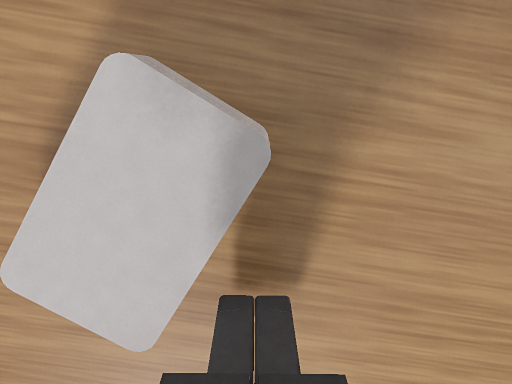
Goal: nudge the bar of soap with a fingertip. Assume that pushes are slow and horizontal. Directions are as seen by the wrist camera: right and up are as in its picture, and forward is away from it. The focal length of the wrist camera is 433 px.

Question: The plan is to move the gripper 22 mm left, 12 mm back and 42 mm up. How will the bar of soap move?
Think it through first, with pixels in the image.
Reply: The push goes from (254, 321) to (188, 207).
In the image, it goes mostly up.
The center of mass is at (140, 204).
The push's line passes right of the center of mass.
Pushing up, right of the center of mass, turns it counterclockwise.
Answer: It slides, and turns counterclockwise by about 20° (seen from above).

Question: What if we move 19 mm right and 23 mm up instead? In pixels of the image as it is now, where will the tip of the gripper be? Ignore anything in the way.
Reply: (306, 257)

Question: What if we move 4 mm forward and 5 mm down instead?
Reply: (254, 330)

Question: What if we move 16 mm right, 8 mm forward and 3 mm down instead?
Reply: (295, 324)

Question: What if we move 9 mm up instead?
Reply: (254, 296)
